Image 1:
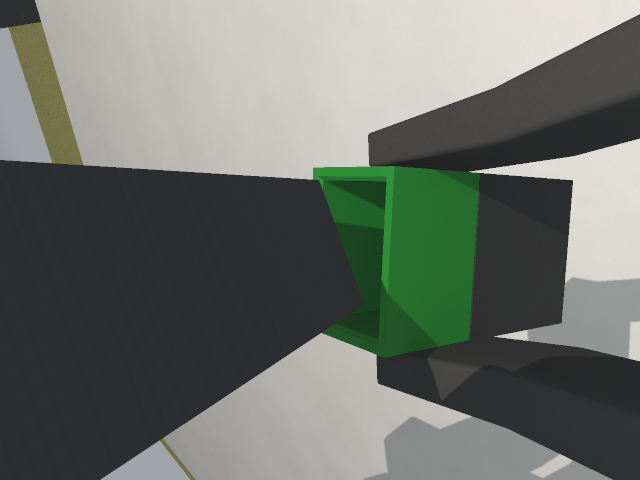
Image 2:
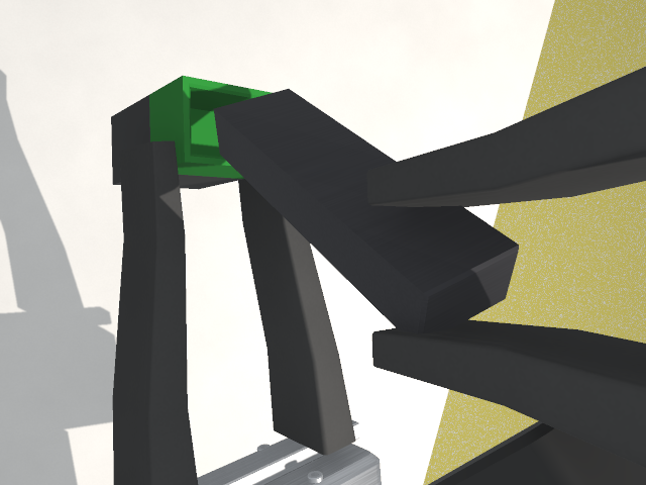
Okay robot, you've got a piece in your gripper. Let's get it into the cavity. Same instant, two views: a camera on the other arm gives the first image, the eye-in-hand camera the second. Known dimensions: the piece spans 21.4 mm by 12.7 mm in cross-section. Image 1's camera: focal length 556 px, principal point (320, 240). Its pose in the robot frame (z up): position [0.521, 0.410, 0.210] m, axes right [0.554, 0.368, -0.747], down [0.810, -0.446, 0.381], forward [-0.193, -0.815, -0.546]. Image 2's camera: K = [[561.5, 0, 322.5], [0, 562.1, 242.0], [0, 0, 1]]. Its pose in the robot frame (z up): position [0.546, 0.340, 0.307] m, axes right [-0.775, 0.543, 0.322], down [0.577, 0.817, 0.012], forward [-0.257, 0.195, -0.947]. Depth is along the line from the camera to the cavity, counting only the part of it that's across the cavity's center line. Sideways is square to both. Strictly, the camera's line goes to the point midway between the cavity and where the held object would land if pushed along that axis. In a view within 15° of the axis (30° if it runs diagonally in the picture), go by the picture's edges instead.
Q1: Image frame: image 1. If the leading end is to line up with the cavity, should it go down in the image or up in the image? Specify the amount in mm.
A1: 0.5 mm down
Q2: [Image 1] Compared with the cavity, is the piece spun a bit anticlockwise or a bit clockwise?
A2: anticlockwise
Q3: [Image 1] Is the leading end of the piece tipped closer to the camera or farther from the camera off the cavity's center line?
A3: Farther
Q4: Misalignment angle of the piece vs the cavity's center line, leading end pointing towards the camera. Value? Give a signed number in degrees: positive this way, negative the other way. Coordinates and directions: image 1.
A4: -33
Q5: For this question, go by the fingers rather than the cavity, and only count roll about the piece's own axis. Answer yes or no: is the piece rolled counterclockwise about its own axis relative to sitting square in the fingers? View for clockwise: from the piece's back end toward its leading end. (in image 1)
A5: Yes
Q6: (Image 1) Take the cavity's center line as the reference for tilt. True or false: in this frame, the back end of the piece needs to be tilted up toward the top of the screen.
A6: True
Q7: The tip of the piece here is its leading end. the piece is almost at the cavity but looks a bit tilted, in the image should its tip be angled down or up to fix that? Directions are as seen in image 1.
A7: its tip should be angled down.
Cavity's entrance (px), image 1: (346, 255)
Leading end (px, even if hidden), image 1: (309, 254)
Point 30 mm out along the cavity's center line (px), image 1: (183, 262)
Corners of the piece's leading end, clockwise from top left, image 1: (260, 209), (318, 185), (360, 301), (300, 321)
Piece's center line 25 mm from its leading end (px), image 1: (234, 274)
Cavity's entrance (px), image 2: (236, 125)
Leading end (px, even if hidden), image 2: (253, 120)
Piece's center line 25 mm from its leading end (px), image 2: (303, 161)
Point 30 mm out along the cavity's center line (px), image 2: (303, 101)
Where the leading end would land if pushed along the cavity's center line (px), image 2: (237, 126)
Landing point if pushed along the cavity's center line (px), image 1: (346, 252)
